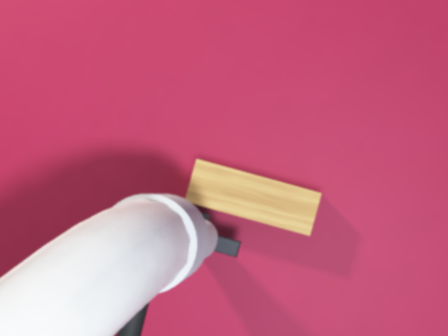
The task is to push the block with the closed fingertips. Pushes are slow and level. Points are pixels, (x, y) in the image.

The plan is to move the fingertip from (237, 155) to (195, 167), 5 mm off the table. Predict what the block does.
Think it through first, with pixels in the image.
In the image, it goes mostly left.
The center of mass is at (254, 197).
The push's line passes above the center of mass.
Pushing left, above the center of mass, turns it counterclockwise.
Answer: It slides, and turns counterclockwise by about 15° (seen from above).
